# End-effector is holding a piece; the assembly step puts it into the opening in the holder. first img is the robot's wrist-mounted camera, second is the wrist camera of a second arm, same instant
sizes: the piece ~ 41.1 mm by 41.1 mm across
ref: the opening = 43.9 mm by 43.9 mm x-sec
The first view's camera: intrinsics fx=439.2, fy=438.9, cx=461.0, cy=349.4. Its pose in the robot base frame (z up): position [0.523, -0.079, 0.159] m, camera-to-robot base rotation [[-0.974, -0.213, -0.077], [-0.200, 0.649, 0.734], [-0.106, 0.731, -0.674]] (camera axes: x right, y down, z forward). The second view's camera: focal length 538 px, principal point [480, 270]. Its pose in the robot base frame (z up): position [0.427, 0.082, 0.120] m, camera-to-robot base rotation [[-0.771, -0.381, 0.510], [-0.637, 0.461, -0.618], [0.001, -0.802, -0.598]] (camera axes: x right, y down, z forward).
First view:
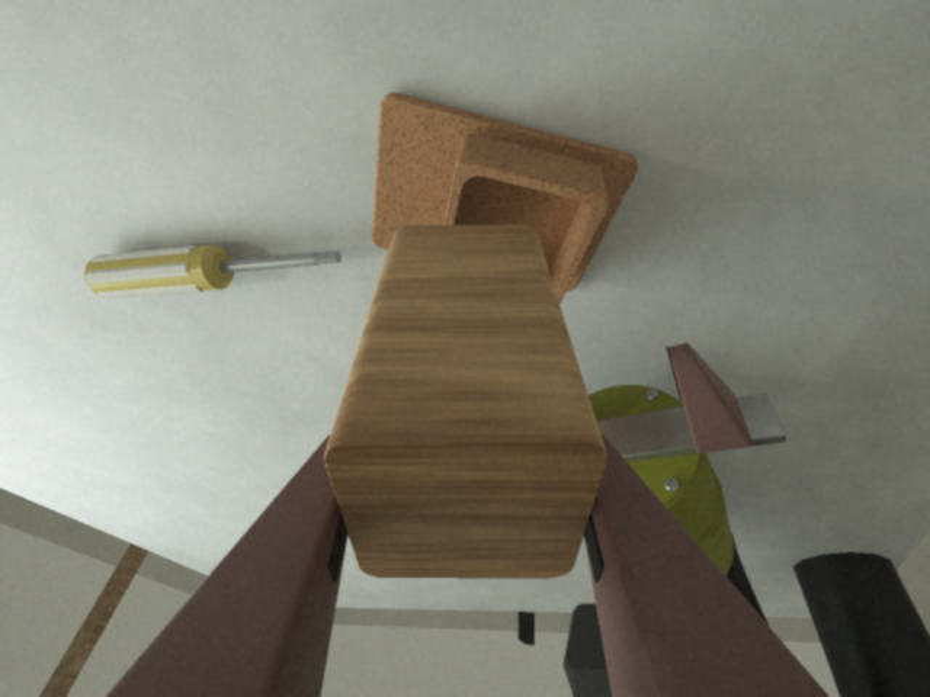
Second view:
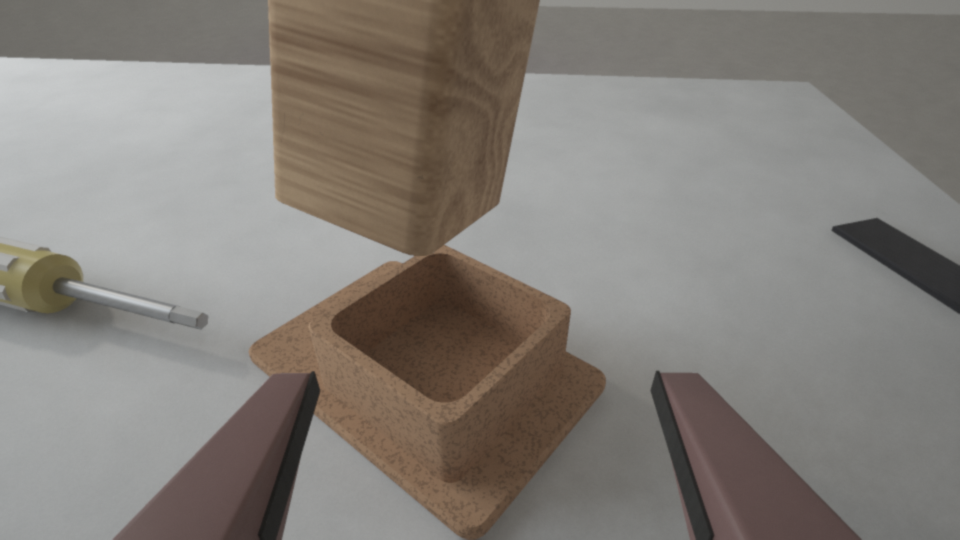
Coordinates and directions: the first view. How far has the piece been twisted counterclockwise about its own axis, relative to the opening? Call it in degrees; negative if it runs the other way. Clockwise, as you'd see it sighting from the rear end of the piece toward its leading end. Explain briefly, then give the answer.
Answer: Across its leading end, its midline runs from [397, 289] to [532, 289]
Matched to the opening, that would run from [397, 276] to [530, 301]
So it's rolled about 13° counterclockwise
Answer: 13
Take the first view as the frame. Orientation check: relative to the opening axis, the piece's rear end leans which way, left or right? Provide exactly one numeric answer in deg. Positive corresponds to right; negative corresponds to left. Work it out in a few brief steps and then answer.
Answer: Leading end at [465, 289]
50 mm back along its center line: [465, 408]
If it were straight, that would be at [443, 430]
The difference has a component of 21.2 px right
At about 4.53 px/mm, that's 21.2 / 4.53 = 4.7 mm
Its rear end leans asin(4.7 / 50) = 5° that way, so its leading end points left
Answer: 5
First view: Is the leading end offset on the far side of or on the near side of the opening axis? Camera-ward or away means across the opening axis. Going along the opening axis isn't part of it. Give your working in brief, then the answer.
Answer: The first view: leading end at [465, 289], opening at [512, 245]
The second view: leading end at [394, 198], opening at [442, 315]
Let g be the gap along the axis, d the offset away from the first view's camera, and s the offset to the right in the first view
s ≈ -14.0 mm
In the first view it looks 13.2 mm out along the axis: 0.56 g + 0.83 d + 0.07 s = 13.2
In the second view it looks 28.8 mm out along the axis: 0.75 g - 0.54 d - 0.38 s = 28.8
Solving: g = 29.3 mm, d = -2.7 mm
Answer: near side
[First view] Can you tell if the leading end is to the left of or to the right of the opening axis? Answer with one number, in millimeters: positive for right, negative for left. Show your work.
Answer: Leading end at [465, 289], opening at [512, 245]
Gap along the axis ≈ 29.5 mm
Pushed straight in, it lands at [473, 235]
Its miss has a component of 39.8 px left
Scale that way ≈ 2.86 px/mm
Offset = 39.8 / 2.86 = 13.9 mm
Answer: -13.9
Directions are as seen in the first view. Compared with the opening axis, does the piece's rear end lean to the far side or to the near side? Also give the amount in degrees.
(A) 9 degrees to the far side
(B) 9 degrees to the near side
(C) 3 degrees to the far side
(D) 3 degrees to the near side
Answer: B
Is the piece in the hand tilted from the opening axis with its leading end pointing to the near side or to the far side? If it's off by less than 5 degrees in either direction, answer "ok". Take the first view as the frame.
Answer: far side
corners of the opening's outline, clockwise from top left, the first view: [464, 171], [598, 205], [550, 304], [441, 279]
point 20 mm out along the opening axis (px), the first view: [511, 281]
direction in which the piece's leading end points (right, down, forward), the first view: [0.01, -0.62, 0.79]
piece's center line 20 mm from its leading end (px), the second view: [402, 116]
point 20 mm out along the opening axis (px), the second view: [438, 252]
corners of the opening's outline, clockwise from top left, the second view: [320, 323], [438, 248], [559, 308], [447, 411]
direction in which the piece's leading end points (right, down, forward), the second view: [-0.16, 0.84, 0.51]
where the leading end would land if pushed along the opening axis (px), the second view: [404, 293]
